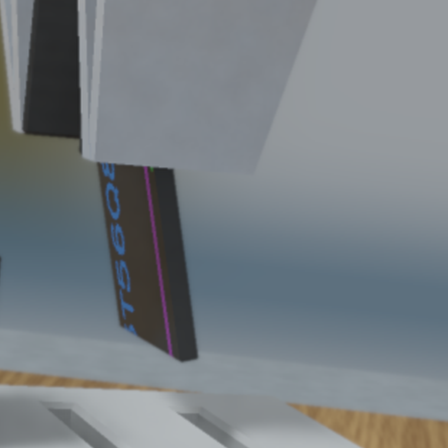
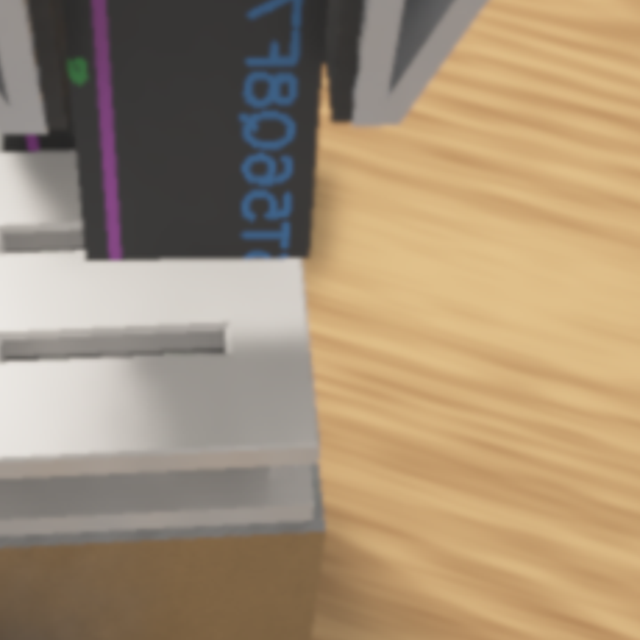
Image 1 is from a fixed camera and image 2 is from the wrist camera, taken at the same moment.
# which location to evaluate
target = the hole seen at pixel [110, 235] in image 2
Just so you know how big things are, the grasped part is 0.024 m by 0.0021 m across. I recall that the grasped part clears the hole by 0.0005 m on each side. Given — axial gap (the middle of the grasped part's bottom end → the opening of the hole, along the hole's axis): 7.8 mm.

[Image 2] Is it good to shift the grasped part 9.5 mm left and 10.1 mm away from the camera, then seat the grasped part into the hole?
No. Swing the grasped part's back end 14° toward the camera, pivoting on its bottom. Then make that move, and guide it straight in.
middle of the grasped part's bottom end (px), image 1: [157, 342]
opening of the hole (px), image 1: [88, 428]
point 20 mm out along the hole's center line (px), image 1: [107, 240]
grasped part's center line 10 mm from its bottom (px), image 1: [145, 254]
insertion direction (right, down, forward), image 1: [-0.11, 0.98, 0.15]
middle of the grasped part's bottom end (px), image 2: [197, 255]
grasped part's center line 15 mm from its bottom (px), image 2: [196, 129]
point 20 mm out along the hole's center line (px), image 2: [94, 102]
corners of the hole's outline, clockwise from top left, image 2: [0, 229], [217, 220], [219, 241], [0, 250]
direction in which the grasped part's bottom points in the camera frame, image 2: [-0.03, 0.61, 0.79]
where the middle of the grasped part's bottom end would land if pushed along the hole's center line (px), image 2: [199, 301]
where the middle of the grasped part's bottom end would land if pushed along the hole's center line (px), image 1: [150, 411]
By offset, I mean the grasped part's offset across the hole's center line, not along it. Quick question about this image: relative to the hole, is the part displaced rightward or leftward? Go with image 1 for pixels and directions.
It's displaced rightward.
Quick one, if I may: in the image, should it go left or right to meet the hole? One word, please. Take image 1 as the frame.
left
